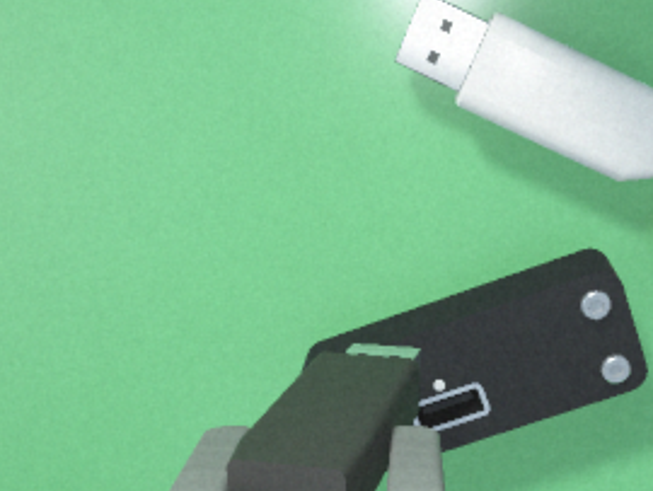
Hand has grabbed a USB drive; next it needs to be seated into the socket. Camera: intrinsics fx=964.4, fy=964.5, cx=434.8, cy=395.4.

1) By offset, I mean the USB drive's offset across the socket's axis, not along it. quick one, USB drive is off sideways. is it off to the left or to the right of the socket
to the left

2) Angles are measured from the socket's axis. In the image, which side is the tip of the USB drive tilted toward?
Right

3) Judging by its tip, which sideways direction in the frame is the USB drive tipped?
Right

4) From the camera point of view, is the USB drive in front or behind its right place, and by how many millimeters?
In front, 12.9 mm

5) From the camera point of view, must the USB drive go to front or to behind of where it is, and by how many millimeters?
To behind, 12.9 mm

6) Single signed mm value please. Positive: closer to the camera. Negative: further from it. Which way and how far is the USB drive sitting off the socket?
12.9

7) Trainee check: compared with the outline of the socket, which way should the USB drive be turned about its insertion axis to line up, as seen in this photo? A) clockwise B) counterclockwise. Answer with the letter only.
B

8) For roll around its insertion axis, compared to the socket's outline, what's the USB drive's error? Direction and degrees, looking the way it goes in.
Clockwise 20°

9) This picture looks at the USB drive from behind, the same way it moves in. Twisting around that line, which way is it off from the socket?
Clockwise.
